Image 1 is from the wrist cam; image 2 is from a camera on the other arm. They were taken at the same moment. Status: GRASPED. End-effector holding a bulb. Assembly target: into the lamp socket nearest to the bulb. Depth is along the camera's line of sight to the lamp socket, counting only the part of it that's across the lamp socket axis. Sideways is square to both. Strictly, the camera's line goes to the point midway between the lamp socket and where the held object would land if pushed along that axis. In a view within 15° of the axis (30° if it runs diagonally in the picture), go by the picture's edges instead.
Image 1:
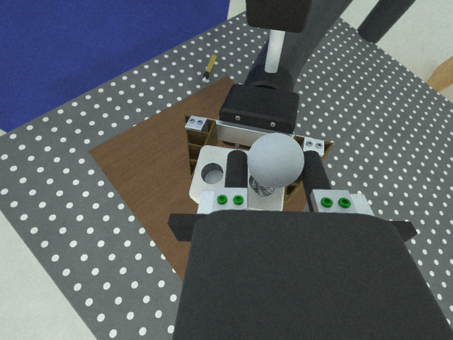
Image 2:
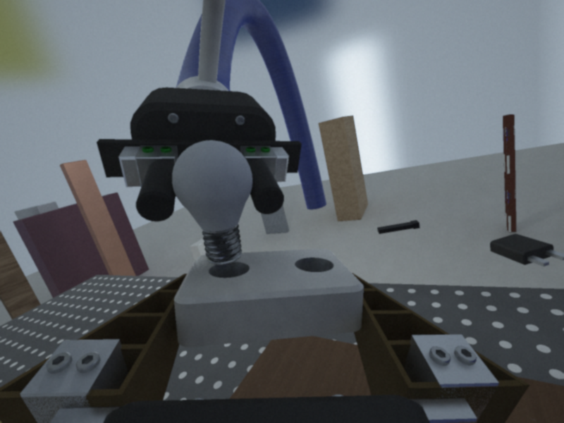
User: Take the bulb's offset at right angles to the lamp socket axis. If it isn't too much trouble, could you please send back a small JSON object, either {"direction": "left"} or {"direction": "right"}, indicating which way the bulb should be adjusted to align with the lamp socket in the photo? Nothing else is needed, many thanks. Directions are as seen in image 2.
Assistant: {"direction": "right"}
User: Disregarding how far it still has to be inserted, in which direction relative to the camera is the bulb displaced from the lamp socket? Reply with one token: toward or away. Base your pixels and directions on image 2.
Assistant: away
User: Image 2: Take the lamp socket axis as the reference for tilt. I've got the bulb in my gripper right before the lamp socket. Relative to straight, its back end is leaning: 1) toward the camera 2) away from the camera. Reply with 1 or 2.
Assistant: 1
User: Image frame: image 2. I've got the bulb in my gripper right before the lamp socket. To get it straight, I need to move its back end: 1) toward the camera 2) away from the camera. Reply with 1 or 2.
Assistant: 2
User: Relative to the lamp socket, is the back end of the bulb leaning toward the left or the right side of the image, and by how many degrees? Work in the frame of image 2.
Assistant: Toward the left side, 5 degrees
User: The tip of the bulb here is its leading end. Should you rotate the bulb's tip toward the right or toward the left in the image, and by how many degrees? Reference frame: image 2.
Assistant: Toward the left, 5°
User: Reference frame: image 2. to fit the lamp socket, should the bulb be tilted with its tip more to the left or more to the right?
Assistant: left
